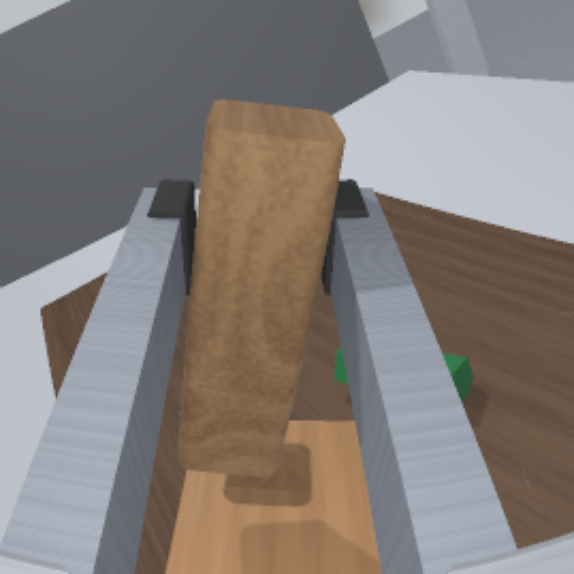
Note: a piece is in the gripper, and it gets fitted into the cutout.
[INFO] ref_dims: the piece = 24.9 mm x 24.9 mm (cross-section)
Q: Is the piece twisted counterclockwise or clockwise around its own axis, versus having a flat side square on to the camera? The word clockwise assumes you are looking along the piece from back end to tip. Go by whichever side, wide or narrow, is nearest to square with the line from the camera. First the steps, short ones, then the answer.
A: Across its tip, its midline runs from [181, 433] to [276, 442]
Square to the camera, that would run from [181, 431] to [276, 444]
So it's rolled about 4° counterclockwise
=> Counterclockwise

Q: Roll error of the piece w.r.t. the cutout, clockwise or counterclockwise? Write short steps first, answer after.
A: Across its tip, its midline runs from [181, 433] to [276, 442]
Matched to the cutout, that would run from [181, 431] to [276, 444]
So it's rolled about 3° counterclockwise
=> Counterclockwise

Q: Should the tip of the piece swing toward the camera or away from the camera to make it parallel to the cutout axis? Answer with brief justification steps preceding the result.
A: Tip at [229, 439]
50 mm back along its center line: [251, 288]
If it were straight, that would be at [230, 296]
The difference has a component of 10.4 px away from the camera
At about 2.77 px/mm, that's 10.4 / 2.77 = 3.8 mm
Its back end leans asin(3.8 / 50) = 4° that way, so its tip points toward the camera
=> Away

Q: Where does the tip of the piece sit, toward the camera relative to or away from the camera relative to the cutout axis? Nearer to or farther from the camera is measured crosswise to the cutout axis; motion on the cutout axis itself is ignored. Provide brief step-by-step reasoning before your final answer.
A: Tip at [229, 439], cutout at [269, 471]
Gap along the axis ≈ 28.9 mm
Pushed straight in, it lands at [229, 492]
Its miss has a component of 22.6 px toward the camera
Scale that way ≈ 2.54 px/mm
Offset = 22.6 / 2.54 = 8.9 mm
=> Toward

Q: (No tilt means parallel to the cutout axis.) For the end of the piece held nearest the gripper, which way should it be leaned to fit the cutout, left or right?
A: left

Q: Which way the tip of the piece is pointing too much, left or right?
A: It points too much to the left.

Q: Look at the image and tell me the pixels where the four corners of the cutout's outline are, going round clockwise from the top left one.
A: [232, 439], [310, 443], [311, 505], [223, 501]

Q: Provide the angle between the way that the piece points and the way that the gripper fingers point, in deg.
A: 96

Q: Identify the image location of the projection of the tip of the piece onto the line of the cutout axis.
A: [274, 416]

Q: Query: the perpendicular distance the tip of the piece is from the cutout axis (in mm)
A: 14.7
